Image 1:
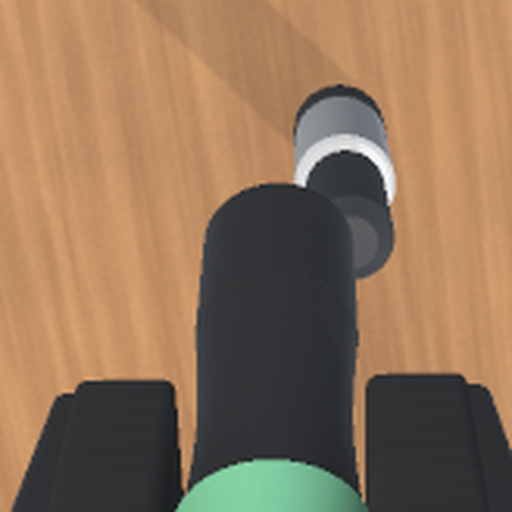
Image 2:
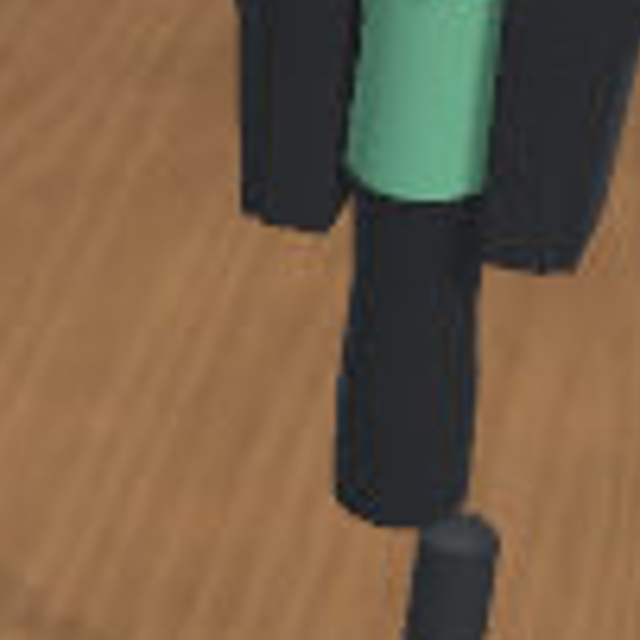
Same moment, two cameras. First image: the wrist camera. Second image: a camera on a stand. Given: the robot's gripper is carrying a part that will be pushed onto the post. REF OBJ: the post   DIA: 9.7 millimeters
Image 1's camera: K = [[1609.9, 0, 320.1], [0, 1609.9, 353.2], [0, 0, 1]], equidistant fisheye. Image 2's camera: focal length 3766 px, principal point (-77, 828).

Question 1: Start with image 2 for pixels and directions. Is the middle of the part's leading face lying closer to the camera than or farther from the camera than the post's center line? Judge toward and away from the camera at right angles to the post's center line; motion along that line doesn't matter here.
farther

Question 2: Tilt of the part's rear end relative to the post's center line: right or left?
left

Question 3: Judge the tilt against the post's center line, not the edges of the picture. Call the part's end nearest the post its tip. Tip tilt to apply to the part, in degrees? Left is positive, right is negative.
+3°

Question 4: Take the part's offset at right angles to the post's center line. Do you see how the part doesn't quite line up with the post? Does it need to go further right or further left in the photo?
It needs to go further right.

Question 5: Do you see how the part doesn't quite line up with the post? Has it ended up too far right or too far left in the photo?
It's ended up too far left.

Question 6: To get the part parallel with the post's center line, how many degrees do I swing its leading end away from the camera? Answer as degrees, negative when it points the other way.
-15
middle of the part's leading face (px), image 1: (278, 246)
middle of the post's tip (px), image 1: (351, 242)
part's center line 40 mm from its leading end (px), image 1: (273, 489)
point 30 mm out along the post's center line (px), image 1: (360, 335)
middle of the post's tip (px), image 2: (461, 521)
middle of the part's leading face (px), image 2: (400, 487)
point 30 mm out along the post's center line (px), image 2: (497, 282)
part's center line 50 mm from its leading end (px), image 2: (426, 128)
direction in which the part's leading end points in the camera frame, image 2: [0.03, 0.72, 0.69]
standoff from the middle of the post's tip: 2.4 mm
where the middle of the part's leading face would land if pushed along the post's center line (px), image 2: (397, 506)
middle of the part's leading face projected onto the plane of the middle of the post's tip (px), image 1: (279, 240)
